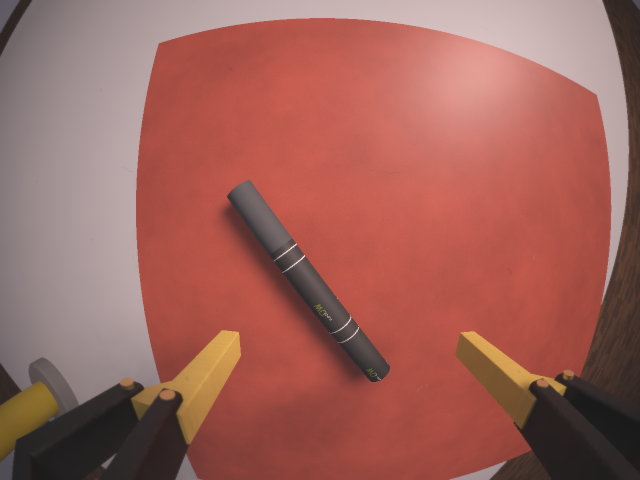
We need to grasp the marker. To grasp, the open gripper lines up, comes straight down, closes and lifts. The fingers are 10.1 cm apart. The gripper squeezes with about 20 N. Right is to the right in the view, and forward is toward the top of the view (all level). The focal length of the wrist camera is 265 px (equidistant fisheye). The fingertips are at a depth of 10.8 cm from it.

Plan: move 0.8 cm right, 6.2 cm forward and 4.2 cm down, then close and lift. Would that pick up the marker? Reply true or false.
false

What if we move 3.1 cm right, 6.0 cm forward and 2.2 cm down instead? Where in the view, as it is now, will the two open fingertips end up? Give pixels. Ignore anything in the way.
(309, 208) and (495, 218)
